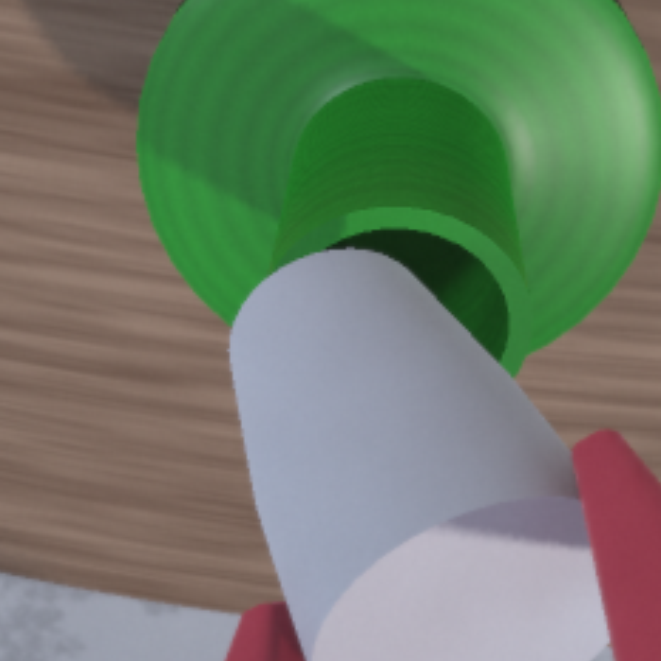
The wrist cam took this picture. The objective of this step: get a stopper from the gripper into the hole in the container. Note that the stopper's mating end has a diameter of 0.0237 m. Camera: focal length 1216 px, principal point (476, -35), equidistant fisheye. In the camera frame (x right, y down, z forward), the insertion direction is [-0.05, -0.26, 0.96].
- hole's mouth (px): (396, 327)
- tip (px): (331, 337)
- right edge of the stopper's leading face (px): (428, 323)
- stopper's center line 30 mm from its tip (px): (448, 561)
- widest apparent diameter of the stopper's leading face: 206 px
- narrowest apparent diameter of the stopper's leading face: 159 px
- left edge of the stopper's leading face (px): (229, 349)
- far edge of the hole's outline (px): (389, 416)
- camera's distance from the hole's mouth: 13.3 cm
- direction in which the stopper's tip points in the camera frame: [-0.38, -0.32, 0.87]
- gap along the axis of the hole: 0.0163 m
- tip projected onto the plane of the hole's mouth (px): (340, 252)

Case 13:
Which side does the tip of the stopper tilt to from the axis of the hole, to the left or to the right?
left

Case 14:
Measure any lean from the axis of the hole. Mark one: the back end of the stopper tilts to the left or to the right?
right

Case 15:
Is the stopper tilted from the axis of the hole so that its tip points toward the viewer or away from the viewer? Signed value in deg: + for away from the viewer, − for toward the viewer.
-3

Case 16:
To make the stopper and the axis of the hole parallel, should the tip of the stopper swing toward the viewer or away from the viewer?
away

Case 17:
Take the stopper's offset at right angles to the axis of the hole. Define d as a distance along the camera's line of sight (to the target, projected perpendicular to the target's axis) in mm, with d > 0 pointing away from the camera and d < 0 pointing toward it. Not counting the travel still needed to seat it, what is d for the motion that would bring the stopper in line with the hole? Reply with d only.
8.7

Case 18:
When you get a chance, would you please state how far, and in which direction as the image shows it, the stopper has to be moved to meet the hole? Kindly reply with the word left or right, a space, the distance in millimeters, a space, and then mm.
right 6.4 mm
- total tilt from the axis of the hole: 20°
